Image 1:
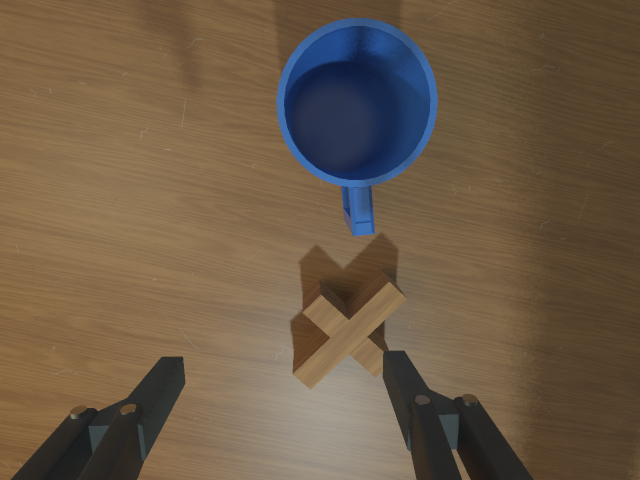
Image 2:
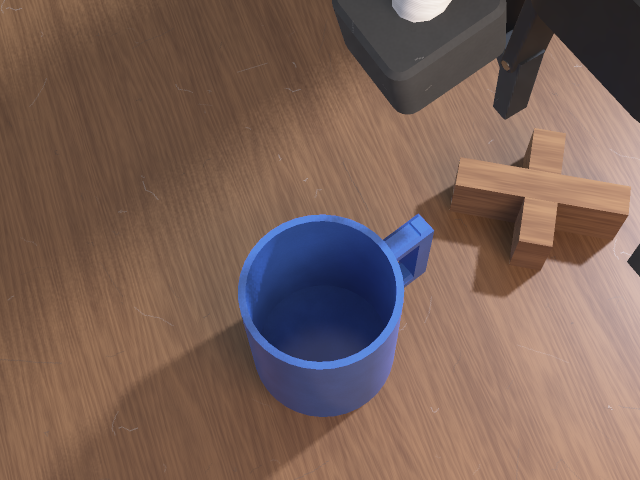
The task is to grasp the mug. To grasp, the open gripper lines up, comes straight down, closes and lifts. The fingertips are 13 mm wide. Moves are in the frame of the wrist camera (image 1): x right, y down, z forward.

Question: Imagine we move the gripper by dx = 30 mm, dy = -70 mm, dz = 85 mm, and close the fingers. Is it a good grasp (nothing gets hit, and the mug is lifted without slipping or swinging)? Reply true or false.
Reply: true

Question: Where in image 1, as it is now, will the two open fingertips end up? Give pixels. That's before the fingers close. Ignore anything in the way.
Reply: (278, 213) and (408, 211)
